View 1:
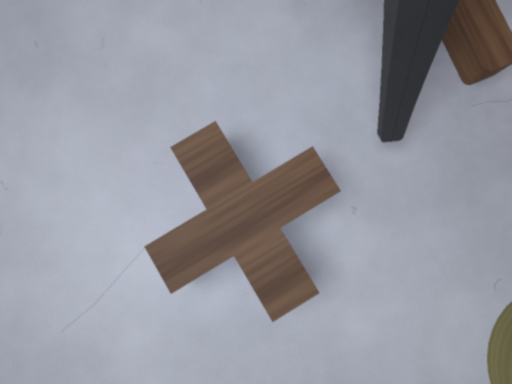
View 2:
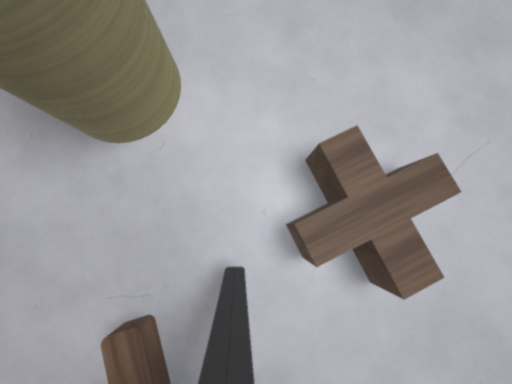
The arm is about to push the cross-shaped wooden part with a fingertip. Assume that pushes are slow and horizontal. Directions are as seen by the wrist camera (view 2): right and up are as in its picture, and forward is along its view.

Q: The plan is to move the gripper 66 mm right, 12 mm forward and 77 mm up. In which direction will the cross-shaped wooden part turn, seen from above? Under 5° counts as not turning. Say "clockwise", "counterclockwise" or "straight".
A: clockwise

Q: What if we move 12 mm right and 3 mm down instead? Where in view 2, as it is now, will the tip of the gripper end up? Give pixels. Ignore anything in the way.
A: (256, 274)
